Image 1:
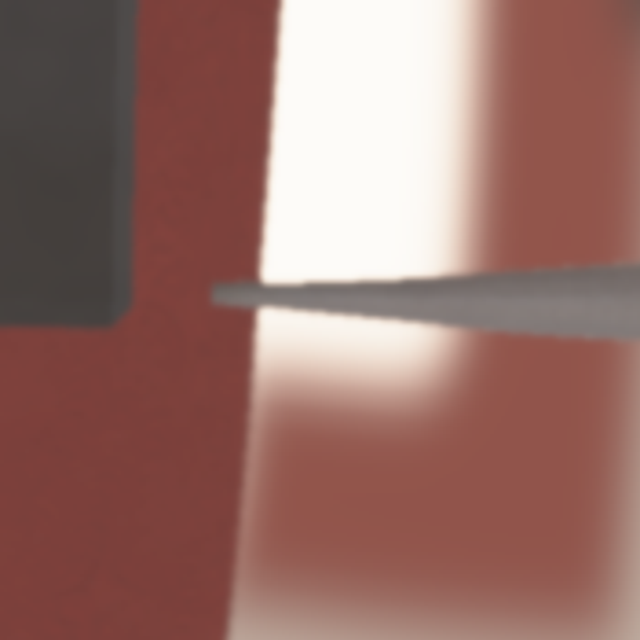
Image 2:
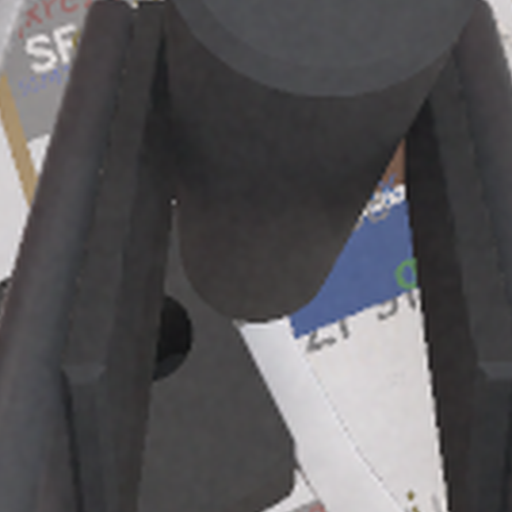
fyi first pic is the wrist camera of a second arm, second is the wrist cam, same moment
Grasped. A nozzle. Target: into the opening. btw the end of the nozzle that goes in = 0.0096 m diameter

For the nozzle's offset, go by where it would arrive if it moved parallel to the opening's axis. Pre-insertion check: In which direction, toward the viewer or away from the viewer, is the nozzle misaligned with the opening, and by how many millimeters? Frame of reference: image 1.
Toward the viewer, 4.4 mm
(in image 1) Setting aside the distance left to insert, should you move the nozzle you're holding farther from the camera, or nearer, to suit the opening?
Farther
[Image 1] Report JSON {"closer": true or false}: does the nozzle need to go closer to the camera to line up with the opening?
{"closer": false}
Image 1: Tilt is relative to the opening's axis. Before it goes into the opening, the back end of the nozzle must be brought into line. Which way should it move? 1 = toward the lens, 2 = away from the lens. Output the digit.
2
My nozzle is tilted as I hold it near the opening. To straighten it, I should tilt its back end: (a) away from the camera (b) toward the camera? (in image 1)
a
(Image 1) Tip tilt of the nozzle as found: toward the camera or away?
As found, the tip is tilted 4.0° away from the camera.
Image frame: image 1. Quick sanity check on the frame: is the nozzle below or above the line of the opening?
Below
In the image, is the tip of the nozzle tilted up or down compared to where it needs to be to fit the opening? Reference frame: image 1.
up
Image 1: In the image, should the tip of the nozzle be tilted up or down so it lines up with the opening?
down
